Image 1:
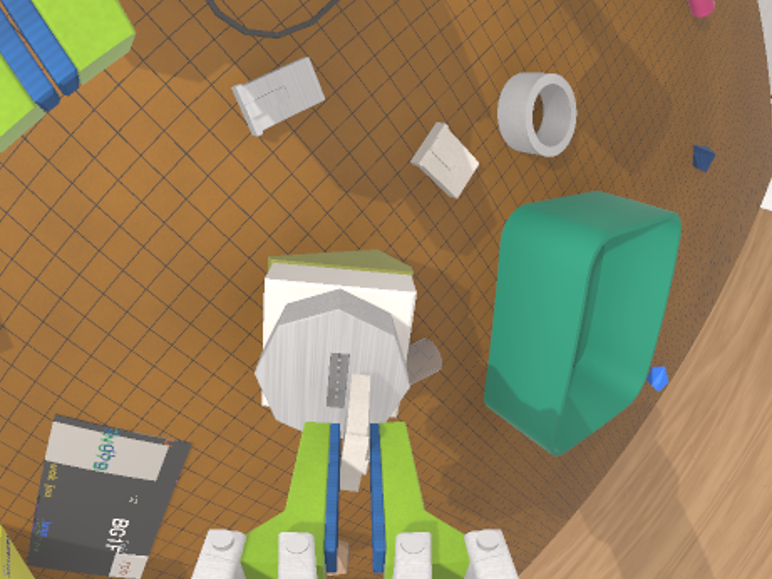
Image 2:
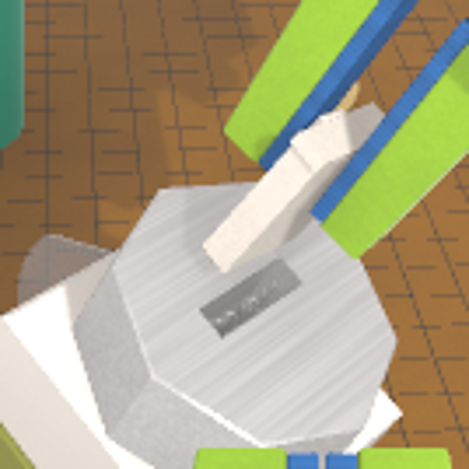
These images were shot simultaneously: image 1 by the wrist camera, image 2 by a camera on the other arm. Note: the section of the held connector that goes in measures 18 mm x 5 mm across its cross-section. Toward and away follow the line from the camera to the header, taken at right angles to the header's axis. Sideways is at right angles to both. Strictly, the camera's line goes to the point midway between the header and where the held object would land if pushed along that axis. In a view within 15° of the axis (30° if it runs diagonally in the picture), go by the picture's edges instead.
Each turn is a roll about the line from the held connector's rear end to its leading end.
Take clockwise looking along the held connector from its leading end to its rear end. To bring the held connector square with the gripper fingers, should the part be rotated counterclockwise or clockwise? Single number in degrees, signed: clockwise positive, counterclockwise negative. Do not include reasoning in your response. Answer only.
7

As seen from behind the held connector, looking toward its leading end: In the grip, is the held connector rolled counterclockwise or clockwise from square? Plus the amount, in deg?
clockwise, 7°

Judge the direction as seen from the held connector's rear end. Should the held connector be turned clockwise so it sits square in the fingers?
no
